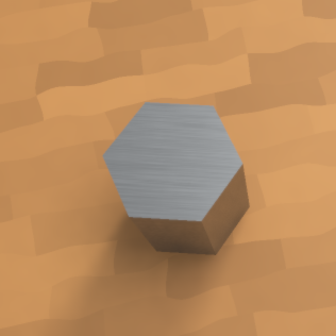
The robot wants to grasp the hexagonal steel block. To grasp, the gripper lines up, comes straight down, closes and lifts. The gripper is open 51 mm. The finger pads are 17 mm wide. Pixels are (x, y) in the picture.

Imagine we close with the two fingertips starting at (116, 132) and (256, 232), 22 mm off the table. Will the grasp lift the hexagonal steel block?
Yes
